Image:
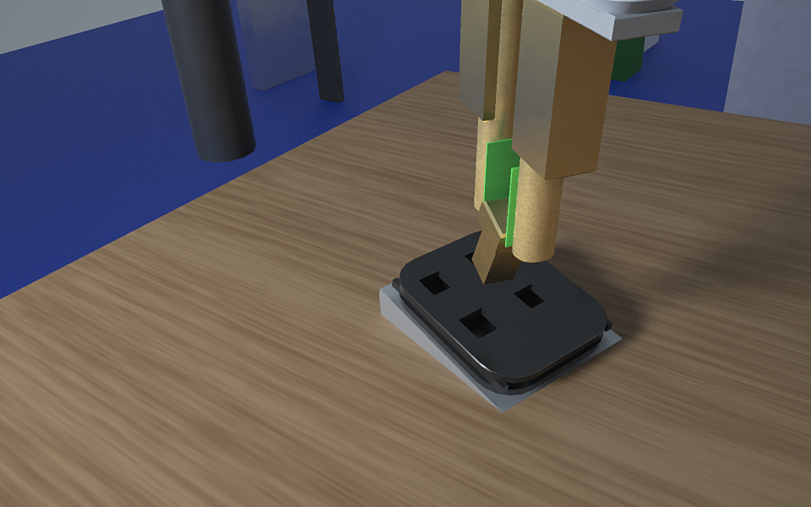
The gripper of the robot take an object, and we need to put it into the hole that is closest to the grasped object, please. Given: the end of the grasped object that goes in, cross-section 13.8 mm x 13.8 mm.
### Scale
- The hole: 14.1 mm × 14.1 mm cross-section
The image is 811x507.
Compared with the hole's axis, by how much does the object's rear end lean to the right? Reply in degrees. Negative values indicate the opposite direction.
+8

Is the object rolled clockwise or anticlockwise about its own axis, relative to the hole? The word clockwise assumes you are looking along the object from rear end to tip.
clockwise

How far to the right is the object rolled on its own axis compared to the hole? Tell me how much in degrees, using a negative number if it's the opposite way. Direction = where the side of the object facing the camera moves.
-17

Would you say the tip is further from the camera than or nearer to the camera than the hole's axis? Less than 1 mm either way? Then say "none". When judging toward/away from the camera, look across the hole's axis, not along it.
further

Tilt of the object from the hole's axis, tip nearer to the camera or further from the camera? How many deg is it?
further, 9°

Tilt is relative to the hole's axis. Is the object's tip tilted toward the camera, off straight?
No.

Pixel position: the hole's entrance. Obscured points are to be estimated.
(480, 323)

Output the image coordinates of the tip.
(491, 270)

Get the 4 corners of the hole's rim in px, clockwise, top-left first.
(458, 319), (481, 307), (502, 326), (478, 339)

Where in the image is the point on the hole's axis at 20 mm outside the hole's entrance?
(485, 290)

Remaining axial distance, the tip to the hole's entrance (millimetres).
29 mm

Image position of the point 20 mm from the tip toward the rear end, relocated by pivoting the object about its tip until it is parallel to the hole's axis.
(497, 233)

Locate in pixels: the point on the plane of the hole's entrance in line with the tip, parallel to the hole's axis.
(484, 318)

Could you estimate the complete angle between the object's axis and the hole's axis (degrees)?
12°

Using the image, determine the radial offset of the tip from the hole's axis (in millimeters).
4 mm
